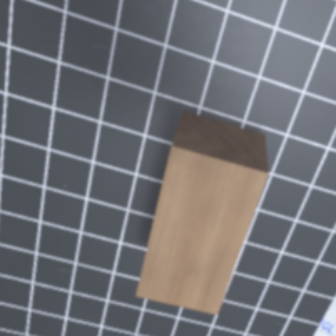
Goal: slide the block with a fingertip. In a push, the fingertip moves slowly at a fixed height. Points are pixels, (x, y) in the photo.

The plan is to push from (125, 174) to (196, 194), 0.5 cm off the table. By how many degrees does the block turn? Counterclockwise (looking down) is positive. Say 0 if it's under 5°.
0
